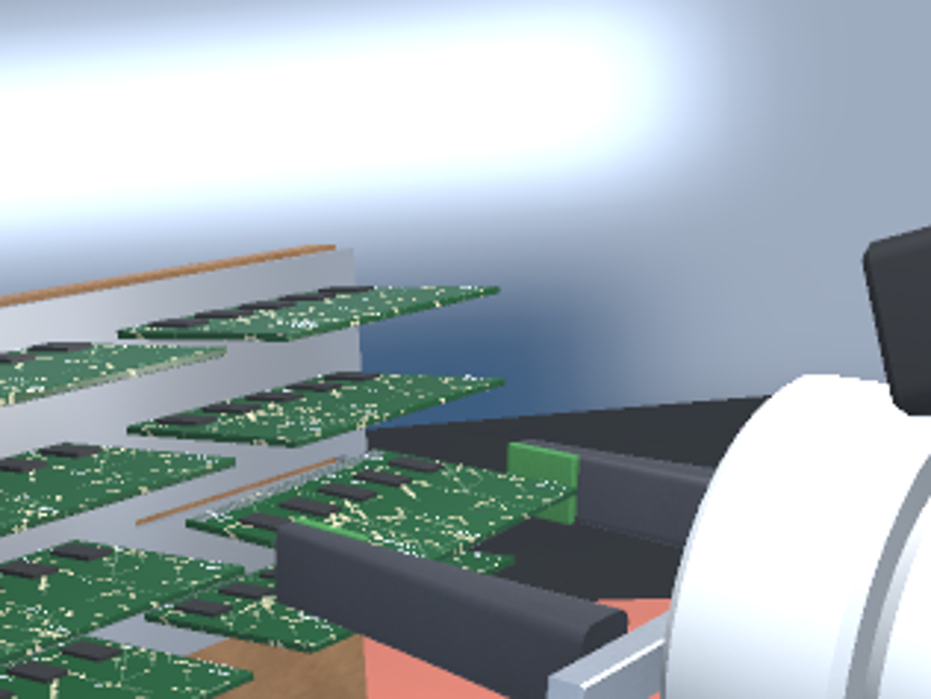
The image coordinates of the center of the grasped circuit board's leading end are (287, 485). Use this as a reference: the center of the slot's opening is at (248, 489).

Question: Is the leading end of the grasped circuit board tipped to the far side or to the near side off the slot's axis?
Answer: near side
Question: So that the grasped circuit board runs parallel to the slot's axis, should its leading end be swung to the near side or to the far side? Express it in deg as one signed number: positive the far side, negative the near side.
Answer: 6
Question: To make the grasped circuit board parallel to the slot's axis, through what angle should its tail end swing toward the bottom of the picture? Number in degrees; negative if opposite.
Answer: -5
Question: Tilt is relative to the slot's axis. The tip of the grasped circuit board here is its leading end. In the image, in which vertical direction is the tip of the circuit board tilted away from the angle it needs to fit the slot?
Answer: Up
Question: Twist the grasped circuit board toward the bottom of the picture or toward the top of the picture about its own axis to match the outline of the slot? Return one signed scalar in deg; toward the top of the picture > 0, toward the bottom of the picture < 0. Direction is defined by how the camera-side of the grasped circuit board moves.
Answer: 0
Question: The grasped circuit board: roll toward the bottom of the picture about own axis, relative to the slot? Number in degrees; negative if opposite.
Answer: 0
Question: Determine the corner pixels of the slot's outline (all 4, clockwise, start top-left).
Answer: (138, 519), (343, 454), (344, 462), (139, 528)
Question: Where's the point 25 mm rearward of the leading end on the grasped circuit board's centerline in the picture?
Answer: (384, 506)
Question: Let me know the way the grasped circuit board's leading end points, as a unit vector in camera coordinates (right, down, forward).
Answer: [-0.75, -0.15, 0.64]
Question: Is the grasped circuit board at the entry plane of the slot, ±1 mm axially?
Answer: no
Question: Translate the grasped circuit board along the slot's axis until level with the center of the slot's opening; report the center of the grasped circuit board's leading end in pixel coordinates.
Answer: (247, 481)
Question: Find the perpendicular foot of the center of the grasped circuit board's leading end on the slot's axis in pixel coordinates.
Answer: (287, 493)
